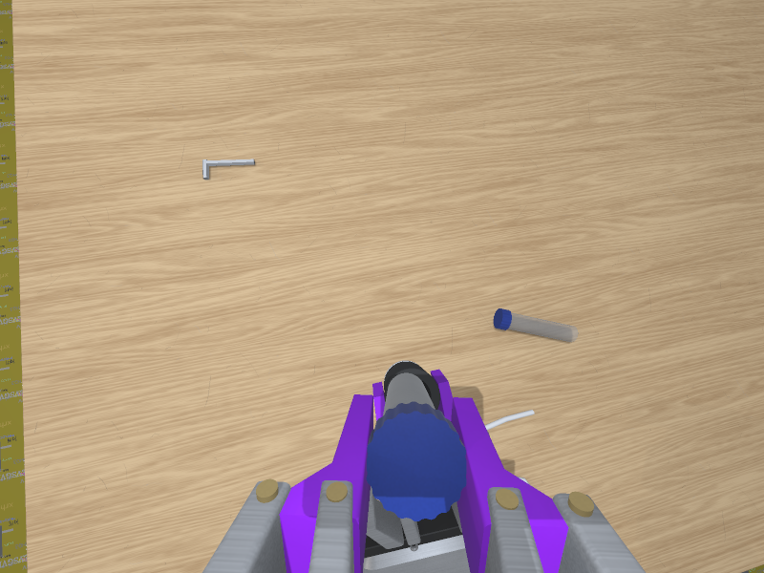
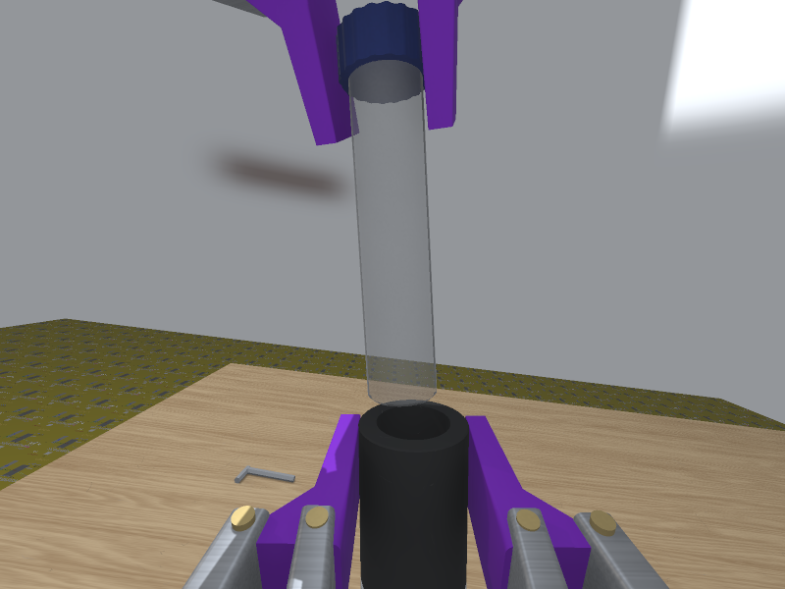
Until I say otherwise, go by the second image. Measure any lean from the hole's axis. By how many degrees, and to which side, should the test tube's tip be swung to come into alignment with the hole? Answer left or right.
3 degrees, left
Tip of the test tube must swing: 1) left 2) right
1
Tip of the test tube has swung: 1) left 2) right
2
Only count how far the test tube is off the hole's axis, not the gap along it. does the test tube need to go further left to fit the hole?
no
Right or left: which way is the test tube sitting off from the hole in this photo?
left
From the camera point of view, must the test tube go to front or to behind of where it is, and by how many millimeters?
To front, 4 mm
